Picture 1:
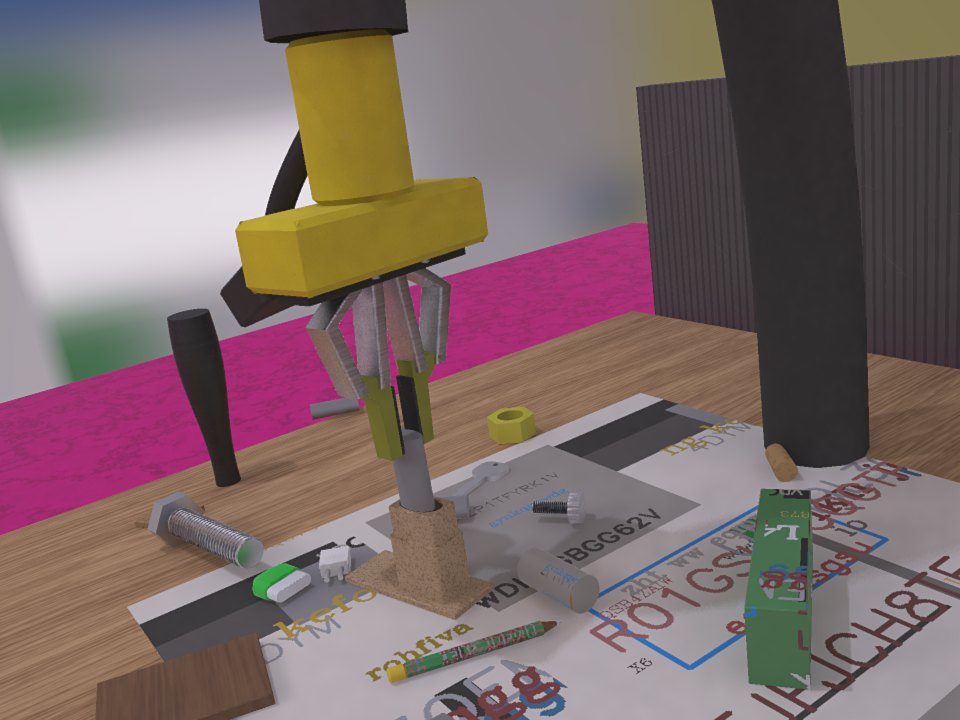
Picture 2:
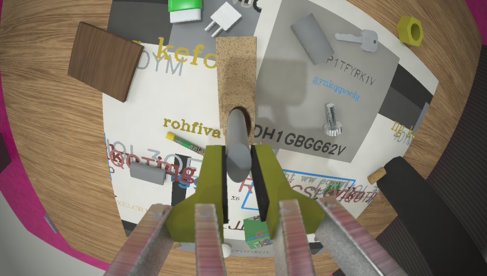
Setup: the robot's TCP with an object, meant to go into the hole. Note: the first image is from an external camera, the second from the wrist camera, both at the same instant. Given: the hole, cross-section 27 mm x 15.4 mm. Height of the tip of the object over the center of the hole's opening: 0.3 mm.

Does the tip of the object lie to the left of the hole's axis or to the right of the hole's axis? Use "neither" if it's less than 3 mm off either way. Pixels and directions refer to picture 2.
neither
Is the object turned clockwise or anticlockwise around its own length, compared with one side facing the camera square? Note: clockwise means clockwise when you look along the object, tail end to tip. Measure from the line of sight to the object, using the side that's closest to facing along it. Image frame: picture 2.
clockwise
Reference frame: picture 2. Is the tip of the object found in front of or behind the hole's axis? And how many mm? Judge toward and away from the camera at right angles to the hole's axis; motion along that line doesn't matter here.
0 mm
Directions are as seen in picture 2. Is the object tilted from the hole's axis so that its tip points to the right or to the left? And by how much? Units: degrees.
right, 1.2°
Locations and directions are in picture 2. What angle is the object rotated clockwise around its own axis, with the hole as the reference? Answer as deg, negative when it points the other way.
2.2
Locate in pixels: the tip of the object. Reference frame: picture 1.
[417, 505]
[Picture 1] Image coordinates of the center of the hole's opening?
[420, 503]
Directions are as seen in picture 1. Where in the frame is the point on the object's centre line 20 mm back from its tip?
[411, 471]
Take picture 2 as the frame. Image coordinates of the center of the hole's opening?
[239, 125]
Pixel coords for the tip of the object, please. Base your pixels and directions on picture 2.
[236, 125]
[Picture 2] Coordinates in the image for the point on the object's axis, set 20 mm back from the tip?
[237, 141]
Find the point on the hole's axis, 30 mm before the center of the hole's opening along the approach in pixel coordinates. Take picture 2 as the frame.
[243, 150]
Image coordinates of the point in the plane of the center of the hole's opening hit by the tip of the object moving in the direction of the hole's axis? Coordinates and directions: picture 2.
[236, 125]
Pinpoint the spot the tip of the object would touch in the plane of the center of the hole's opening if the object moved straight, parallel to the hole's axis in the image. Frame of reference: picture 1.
[417, 505]
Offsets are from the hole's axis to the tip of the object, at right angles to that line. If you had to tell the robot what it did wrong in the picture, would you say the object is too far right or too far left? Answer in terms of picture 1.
I'd say it's too far left.
